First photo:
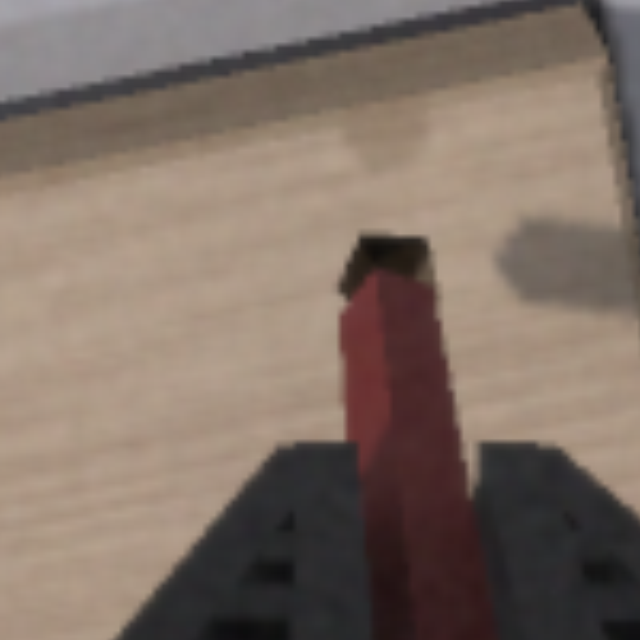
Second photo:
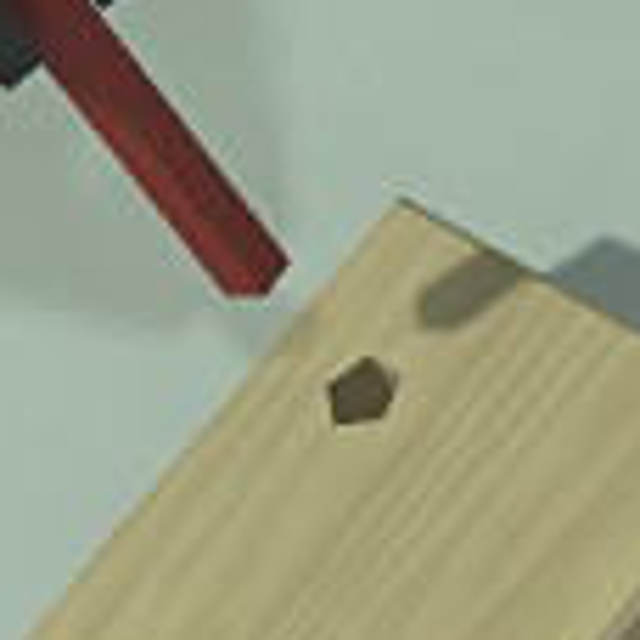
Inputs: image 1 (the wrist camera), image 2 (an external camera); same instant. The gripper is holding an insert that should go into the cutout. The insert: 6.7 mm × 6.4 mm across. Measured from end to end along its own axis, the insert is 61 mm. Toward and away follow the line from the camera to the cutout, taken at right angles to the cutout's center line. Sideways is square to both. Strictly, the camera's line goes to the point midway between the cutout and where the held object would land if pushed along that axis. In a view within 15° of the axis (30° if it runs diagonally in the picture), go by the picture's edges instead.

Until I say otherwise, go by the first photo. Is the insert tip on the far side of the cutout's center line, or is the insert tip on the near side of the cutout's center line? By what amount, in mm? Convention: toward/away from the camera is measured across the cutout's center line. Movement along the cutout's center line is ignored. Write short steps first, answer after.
The first photo: leading end at x=390, y=314, cutout at x=389, y=278
The second photo: leading end at x=256, y=272, cutout at x=362, y=392
Let g be the gap along the axis, d the offset away from the first photo's camera, and s the offset to the right in the first photo
s ≈ -0.2 mm
In the first photo it looks 2.4 mm out along the axis: 0.31 g + 0.95 d = 2.4
In the second photo it looks 13.9 mm out along the axis: 0.69 g - 0.71 d + 0.15 s = 13.9
Solving: g = 17.1 mm, d = -3.0 mm
So: 3.0 mm to the near side
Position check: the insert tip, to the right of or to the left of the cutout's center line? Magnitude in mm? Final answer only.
0.2 mm left
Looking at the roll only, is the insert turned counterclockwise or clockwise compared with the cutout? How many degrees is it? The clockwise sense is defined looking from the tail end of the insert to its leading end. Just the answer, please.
11° clockwise
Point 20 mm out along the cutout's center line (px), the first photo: x=400, y=369
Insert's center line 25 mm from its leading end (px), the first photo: x=407, y=447
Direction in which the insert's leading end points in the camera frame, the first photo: [0.01, -0.34, 0.94]
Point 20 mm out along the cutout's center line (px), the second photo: x=264, y=266
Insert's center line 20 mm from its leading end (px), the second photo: x=152, y=138
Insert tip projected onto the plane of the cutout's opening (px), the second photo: x=341, y=379
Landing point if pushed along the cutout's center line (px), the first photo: x=382, y=240
